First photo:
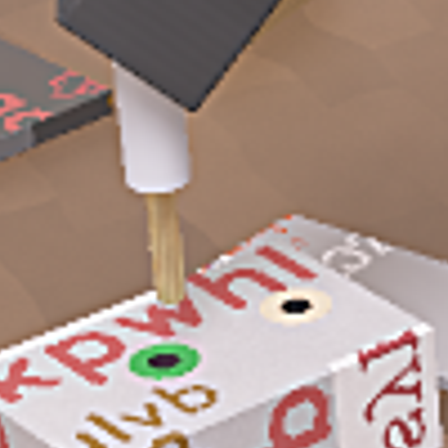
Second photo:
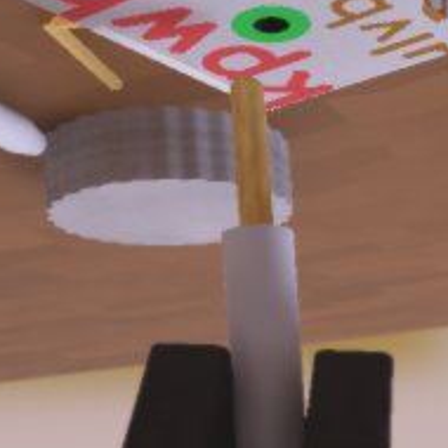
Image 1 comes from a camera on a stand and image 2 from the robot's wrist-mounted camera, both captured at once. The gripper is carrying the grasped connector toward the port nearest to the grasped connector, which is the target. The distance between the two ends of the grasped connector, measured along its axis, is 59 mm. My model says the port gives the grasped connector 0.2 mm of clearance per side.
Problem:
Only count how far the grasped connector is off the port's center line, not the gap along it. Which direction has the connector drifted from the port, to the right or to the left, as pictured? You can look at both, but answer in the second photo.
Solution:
It has drifted to the left.
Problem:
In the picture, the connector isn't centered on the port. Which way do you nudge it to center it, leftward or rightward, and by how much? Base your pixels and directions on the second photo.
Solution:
Rightward, 3.4 mm
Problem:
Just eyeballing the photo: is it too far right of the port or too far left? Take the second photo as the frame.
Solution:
It's too far left.
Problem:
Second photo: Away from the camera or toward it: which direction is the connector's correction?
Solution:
Away from the camera.
